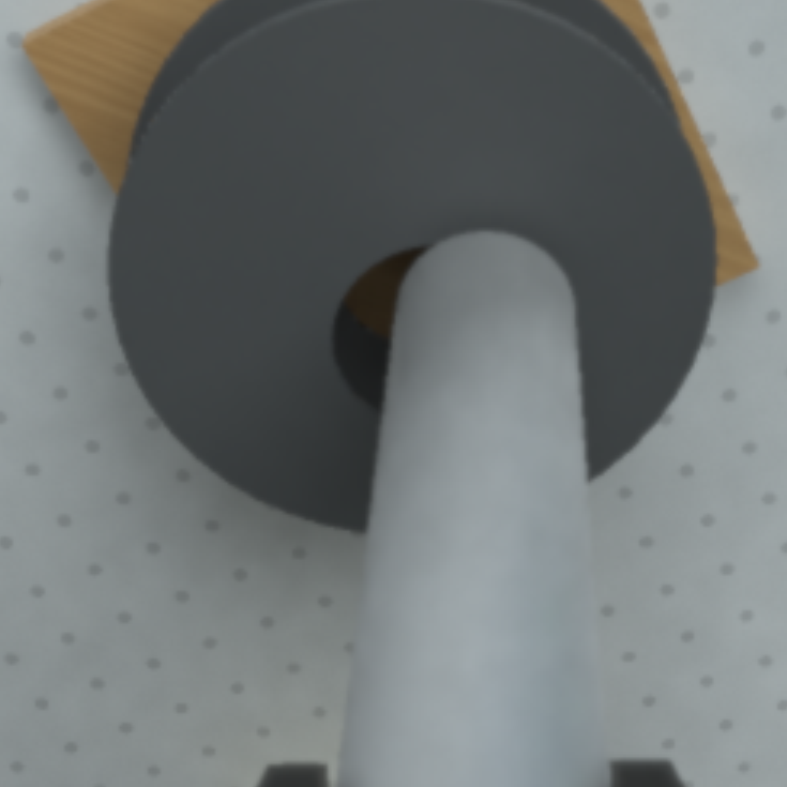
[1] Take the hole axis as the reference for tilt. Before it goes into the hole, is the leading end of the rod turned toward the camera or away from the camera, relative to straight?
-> away
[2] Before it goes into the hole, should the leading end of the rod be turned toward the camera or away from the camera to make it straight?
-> toward
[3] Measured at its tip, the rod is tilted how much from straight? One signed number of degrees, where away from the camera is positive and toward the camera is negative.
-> +3°
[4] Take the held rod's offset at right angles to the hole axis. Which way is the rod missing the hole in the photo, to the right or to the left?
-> It's missing it to the right.
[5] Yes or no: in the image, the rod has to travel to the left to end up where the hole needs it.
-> Yes
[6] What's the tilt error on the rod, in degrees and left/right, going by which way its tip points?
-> 4° right
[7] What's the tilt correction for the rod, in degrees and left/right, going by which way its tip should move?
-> 4° left
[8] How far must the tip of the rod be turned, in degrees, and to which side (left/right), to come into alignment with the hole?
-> 4 degrees, left
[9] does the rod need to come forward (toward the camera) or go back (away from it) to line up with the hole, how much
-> back, 6 mm
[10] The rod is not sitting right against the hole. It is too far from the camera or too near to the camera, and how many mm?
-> Too near to the camera, by 6 mm.
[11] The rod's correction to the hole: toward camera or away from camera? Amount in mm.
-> Away from camera, 6 mm.
